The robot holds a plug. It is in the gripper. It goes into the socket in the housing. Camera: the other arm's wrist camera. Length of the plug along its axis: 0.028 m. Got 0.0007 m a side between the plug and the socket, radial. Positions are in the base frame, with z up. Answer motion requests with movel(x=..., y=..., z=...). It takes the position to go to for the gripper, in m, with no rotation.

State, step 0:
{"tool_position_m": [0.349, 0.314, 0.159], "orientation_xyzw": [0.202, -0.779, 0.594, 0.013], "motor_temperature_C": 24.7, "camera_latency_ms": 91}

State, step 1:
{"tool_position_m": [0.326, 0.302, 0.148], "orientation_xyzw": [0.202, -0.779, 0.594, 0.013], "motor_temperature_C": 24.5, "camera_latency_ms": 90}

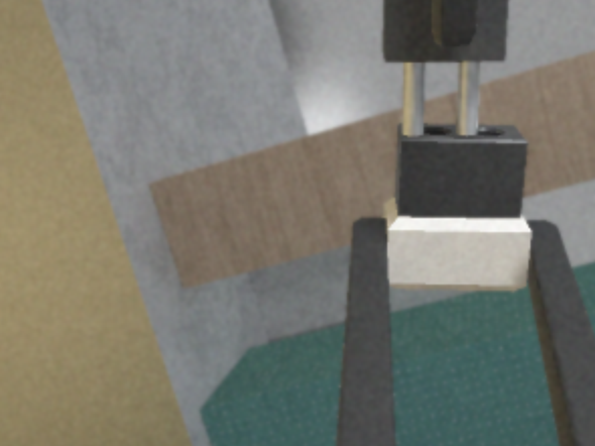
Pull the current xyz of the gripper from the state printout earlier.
[0.326, 0.302, 0.148]
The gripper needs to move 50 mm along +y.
movel(x=0.326, y=0.352, z=0.148)
